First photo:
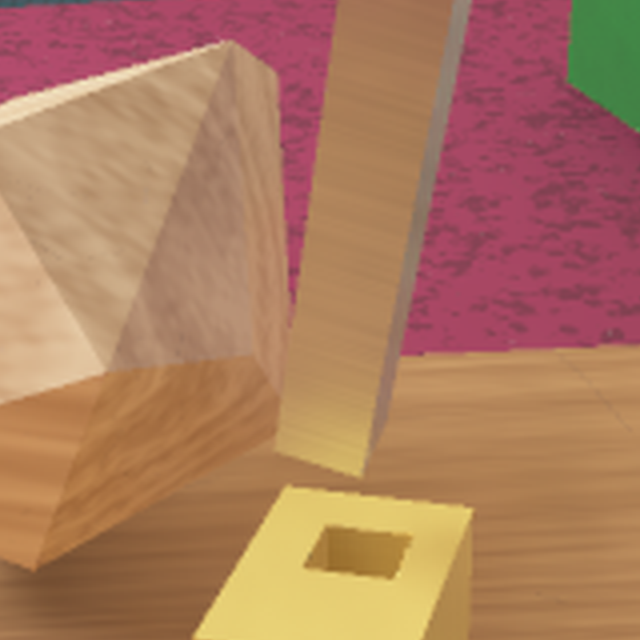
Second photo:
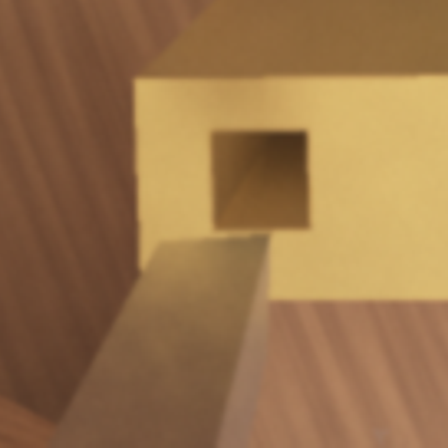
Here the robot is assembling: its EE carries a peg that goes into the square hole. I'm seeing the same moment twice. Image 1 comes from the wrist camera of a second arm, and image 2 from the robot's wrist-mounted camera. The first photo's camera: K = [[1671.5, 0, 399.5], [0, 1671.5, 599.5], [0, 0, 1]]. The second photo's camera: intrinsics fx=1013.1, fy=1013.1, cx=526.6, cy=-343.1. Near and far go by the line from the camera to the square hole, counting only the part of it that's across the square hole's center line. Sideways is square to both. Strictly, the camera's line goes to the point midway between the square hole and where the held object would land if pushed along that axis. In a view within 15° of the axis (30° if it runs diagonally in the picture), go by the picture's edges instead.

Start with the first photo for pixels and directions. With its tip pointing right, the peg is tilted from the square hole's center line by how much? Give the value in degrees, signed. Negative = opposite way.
-8.2
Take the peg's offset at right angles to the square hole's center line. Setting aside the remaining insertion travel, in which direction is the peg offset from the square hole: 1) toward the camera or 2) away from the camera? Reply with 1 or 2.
2
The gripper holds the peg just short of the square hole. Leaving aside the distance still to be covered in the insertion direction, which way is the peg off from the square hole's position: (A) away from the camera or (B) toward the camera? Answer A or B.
A
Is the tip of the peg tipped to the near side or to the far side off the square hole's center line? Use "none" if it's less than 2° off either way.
far side
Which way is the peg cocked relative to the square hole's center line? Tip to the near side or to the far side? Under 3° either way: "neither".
far side
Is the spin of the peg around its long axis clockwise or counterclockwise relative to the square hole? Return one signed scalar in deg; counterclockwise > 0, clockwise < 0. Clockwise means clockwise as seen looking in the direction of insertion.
-1.6
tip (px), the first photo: (331, 437)
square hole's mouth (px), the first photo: (359, 550)
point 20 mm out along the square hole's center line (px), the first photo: (358, 414)
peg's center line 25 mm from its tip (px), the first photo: (358, 277)
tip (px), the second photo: (213, 296)
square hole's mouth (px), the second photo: (259, 180)
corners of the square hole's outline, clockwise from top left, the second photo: (209, 131), (306, 131), (310, 229), (212, 229)
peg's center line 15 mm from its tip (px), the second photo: (189, 364)
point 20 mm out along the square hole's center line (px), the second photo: (198, 283)
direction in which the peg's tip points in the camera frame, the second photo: [-0.15, 0.20, 0.97]
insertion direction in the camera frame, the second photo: [0.05, -0.01, 1.00]
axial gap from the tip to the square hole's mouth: 16.4 mm
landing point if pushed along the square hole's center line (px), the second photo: (261, 210)
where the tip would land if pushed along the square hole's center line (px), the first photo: (332, 547)
